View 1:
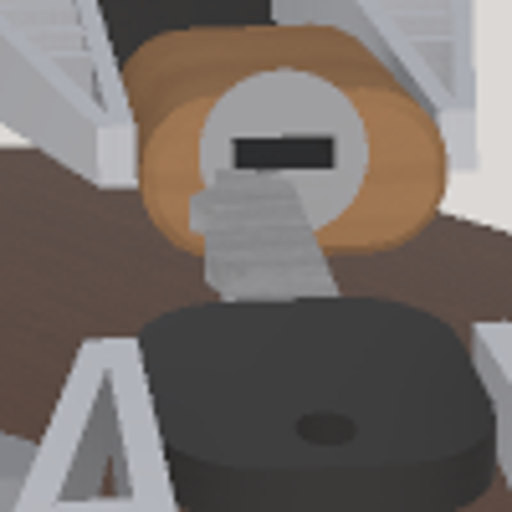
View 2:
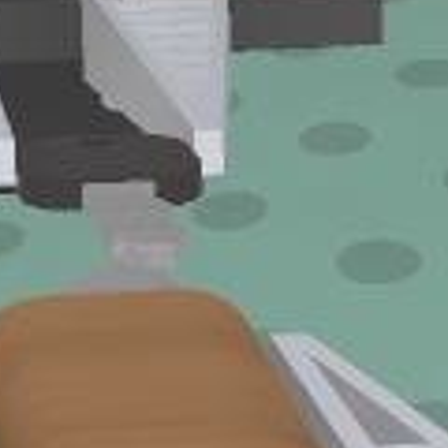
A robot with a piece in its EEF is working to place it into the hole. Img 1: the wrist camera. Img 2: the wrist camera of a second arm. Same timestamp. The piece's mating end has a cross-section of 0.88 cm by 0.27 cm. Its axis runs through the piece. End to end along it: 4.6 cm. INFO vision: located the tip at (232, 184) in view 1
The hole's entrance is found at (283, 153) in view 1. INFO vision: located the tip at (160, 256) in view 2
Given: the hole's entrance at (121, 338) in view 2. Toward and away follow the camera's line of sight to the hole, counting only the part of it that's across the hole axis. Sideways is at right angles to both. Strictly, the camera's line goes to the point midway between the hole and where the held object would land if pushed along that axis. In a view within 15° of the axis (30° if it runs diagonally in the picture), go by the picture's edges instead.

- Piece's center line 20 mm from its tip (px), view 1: (271, 298)
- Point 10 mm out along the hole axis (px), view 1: (303, 187)
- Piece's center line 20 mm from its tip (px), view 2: (125, 202)
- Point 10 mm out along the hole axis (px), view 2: (103, 291)
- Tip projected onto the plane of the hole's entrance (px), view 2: (190, 318)
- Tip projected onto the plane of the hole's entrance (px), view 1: (209, 138)

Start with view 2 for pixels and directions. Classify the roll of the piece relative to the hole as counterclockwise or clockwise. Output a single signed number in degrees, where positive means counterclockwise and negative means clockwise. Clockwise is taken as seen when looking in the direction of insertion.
0

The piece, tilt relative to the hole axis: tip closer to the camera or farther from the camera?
Closer

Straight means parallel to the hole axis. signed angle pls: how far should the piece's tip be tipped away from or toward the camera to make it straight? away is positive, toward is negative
+6°

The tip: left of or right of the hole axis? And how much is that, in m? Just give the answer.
0.007 m right

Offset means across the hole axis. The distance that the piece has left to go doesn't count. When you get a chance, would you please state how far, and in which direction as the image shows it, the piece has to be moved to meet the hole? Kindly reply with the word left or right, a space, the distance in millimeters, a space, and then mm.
left 7 mm

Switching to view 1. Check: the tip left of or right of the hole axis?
Left

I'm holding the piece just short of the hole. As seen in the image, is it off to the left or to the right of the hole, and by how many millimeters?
To the left, 5 mm
